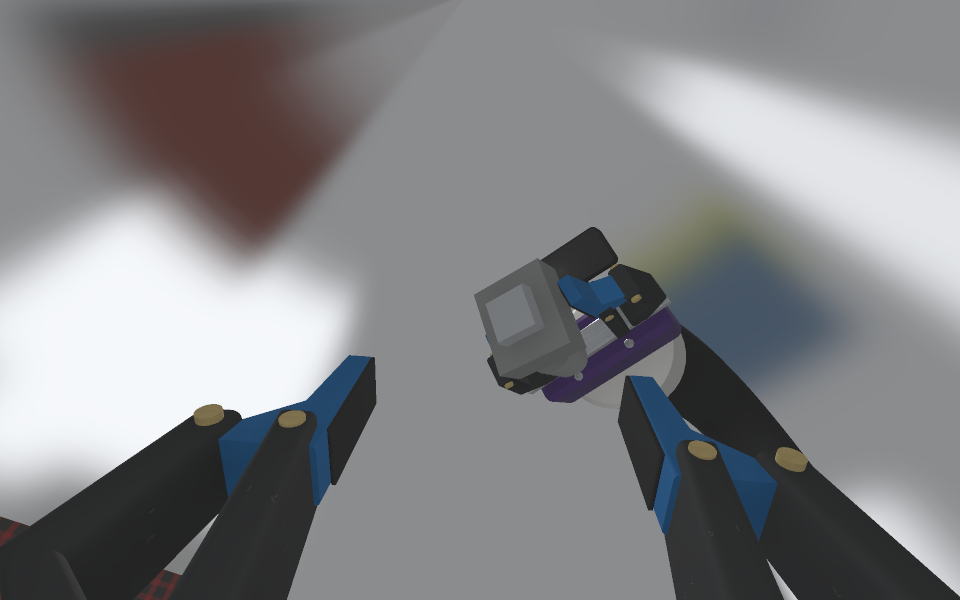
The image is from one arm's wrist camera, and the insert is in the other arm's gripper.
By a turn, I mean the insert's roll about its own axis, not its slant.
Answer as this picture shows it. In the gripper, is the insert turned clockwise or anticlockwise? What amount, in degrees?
Clockwise, 8.8°

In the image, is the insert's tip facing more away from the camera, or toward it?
Toward

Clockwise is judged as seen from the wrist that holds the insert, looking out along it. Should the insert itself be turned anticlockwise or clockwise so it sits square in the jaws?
Clockwise
